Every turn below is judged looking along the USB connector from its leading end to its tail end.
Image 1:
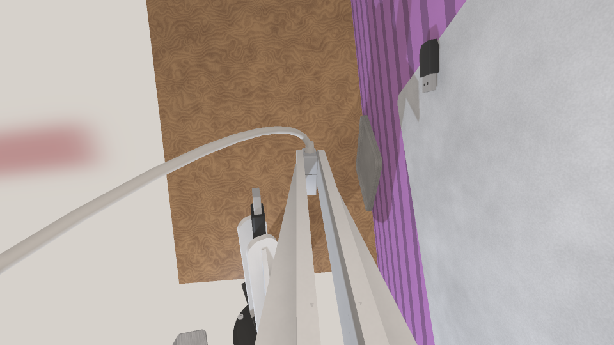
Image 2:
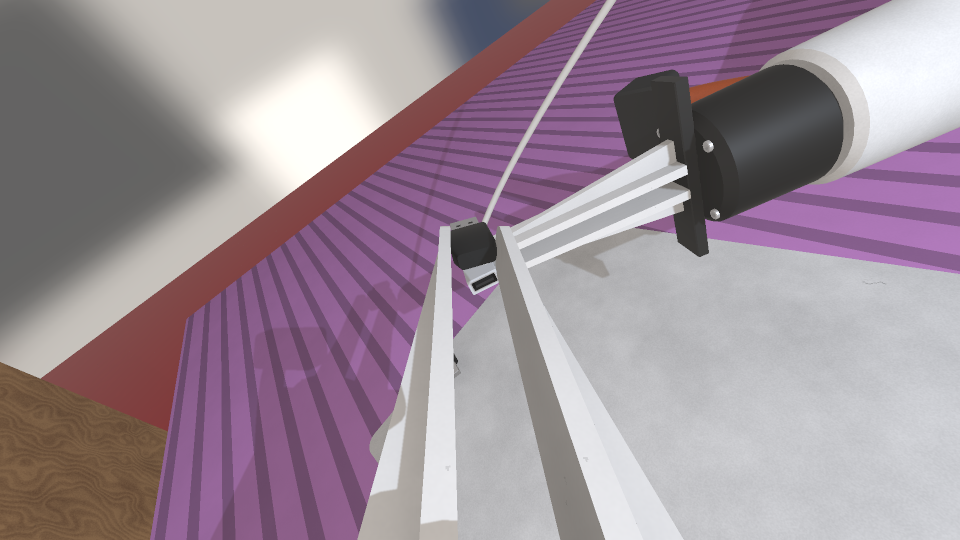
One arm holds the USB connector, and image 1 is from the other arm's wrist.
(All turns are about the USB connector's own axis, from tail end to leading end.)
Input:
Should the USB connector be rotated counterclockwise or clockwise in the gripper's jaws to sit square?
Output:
Counterclockwise
